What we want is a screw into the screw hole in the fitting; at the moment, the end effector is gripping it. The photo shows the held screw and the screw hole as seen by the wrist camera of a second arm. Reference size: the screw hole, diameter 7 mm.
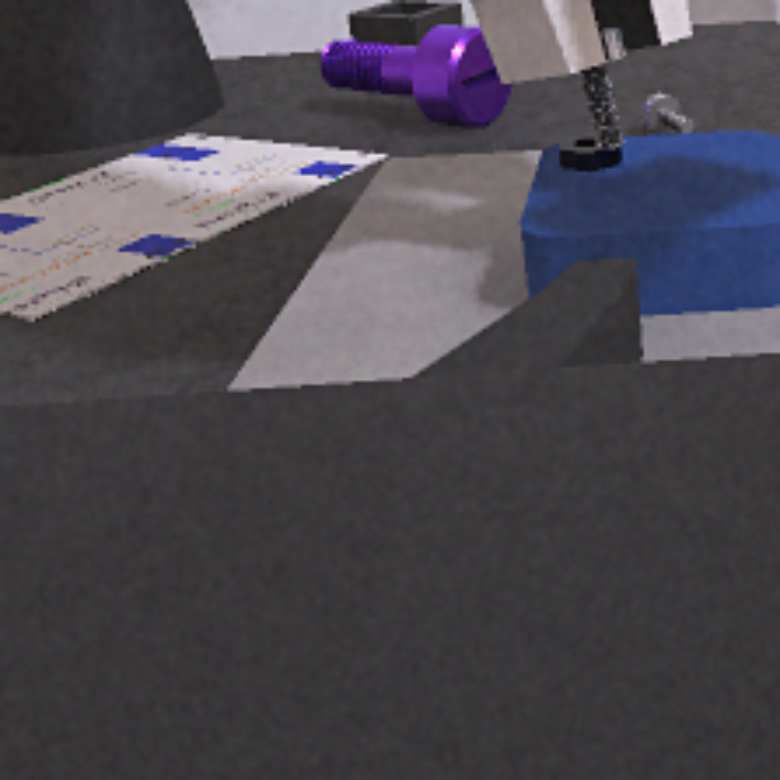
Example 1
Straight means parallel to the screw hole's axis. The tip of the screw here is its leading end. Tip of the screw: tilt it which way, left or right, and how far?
8° to the left
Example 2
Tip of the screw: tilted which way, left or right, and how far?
8° to the right
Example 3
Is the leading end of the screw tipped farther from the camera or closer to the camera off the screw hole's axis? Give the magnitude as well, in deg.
Hard to tell from this view: probably between 13° closer and 18° farther. A closer look or another angle would help.
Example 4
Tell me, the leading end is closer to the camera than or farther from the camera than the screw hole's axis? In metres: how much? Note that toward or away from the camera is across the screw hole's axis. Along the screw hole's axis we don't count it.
Hard to tell from this view: probably between 0.012 m closer and 0.001 m closer. A closer look or another angle would help.
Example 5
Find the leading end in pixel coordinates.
(611,146)
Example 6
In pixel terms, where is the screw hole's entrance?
(590,142)
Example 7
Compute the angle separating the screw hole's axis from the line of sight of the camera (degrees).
73°
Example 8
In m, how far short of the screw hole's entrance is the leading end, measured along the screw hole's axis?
0.001 m
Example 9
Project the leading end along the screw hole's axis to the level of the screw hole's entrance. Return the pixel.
(611,149)
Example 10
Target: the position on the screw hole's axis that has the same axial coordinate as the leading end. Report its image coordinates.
(590,139)
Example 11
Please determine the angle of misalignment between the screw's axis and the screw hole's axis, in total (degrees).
11°
